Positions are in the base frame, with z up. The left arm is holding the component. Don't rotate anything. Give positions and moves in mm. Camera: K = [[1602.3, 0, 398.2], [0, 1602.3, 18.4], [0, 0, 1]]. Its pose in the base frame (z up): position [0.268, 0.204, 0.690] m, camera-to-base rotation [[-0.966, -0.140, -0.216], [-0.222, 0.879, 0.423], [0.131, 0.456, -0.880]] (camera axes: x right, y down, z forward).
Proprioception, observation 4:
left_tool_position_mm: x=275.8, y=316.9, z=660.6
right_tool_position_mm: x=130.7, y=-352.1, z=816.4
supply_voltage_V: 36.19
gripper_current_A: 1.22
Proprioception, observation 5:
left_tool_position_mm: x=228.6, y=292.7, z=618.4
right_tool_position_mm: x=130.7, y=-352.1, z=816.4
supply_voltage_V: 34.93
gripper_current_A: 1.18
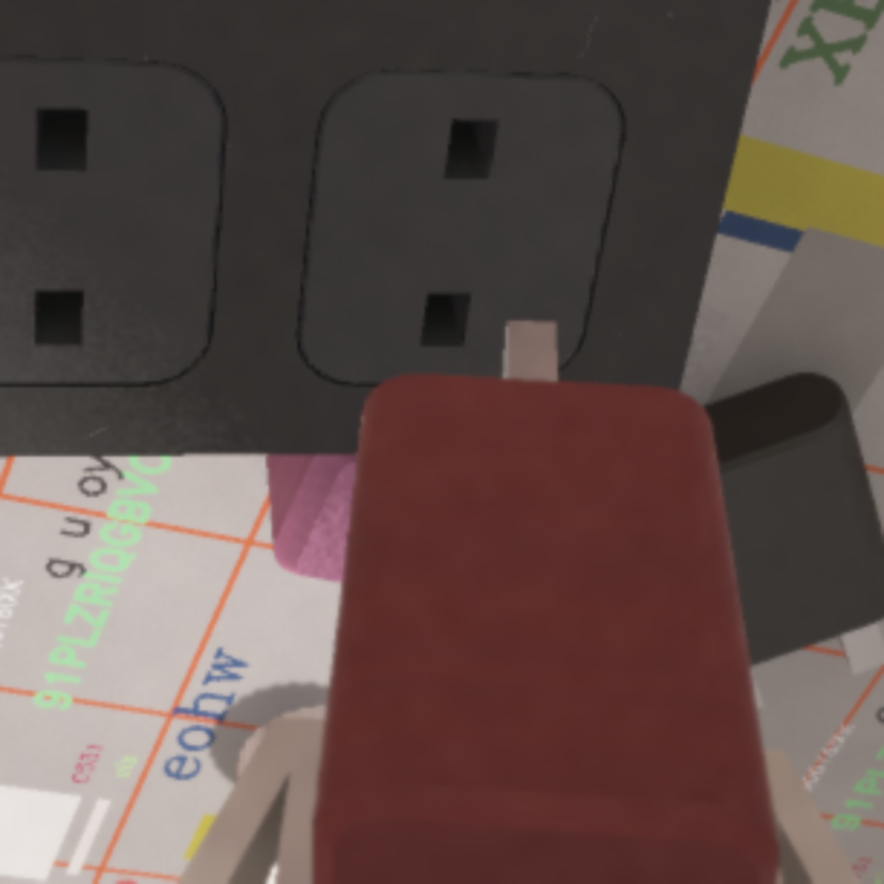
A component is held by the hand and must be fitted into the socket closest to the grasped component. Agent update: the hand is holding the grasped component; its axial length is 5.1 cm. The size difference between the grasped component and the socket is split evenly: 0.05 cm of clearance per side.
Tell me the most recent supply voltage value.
34.93 V

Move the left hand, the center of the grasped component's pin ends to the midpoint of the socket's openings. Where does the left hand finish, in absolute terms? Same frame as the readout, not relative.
x=227.4, y=295.8, z=582.2

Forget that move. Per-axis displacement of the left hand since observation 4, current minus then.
x=-47.2, y=-24.2, z=-42.2

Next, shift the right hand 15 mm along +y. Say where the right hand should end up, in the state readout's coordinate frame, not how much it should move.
x=130.7, y=-337.1, z=816.4
